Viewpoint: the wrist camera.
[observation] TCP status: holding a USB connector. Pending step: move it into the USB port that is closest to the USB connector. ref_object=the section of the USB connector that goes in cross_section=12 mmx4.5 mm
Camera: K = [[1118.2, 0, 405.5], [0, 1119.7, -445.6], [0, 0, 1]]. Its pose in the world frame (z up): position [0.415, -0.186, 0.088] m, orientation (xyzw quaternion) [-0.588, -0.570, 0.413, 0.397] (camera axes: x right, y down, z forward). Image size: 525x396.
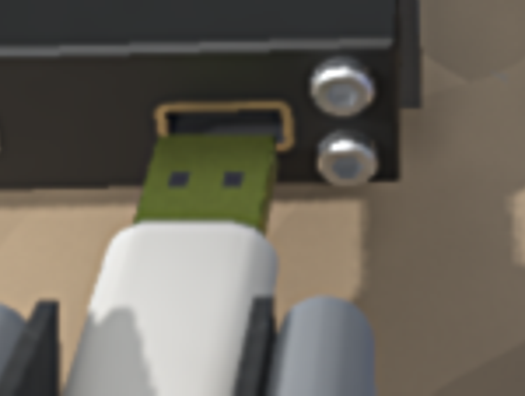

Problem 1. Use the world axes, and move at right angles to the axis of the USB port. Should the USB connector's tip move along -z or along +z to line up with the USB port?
-z

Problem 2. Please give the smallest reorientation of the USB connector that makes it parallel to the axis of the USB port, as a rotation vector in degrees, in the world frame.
[0, 2, 2]

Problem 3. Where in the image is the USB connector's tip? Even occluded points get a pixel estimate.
(219, 150)

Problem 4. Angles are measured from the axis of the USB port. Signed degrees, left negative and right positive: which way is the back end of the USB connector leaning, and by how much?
-2°

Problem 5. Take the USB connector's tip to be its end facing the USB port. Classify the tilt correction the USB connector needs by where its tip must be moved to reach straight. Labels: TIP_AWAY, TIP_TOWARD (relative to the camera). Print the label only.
TIP_TOWARD

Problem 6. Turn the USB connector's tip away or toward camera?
toward

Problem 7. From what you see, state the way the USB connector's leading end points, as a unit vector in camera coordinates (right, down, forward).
[0.03, -0.31, 0.95]

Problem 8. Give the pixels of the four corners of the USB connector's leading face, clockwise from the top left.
(159, 132), (275, 133), (278, 167), (163, 166)

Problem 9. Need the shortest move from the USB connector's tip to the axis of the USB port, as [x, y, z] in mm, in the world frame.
[0.0, 0.0, -0.9]

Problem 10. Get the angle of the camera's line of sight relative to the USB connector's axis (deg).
47

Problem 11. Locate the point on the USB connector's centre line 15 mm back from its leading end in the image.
(187, 285)

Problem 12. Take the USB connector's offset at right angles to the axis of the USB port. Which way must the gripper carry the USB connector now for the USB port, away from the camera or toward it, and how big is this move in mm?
Away from the camera, 1 mm.

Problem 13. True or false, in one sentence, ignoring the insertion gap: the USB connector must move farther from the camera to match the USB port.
True, it must move farther from the camera.

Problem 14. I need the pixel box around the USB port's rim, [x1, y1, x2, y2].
[164, 108, 285, 146]

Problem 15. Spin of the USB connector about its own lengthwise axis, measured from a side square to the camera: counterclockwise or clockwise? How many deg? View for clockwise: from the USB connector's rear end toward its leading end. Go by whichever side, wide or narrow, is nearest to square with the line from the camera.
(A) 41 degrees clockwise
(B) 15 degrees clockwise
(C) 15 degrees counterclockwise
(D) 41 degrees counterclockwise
C

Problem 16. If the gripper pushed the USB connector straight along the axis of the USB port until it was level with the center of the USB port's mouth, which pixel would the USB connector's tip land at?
(224, 120)
